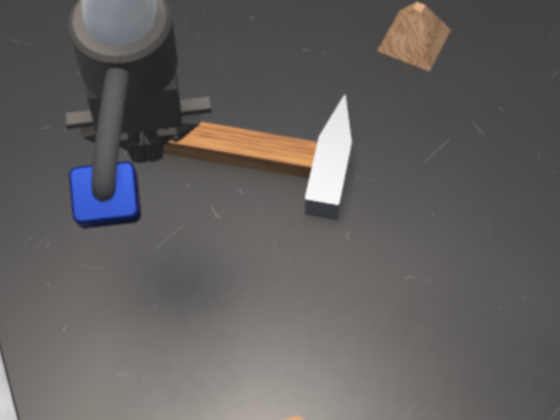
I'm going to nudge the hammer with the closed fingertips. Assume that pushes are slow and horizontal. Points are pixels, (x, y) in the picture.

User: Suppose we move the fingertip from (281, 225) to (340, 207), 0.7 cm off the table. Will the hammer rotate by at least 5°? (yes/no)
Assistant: yes
